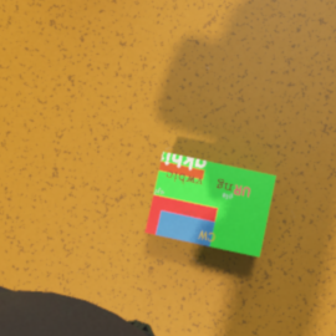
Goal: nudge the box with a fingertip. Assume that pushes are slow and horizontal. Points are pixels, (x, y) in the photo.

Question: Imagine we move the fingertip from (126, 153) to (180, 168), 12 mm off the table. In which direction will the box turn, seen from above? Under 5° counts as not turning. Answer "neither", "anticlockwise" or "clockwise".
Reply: clockwise
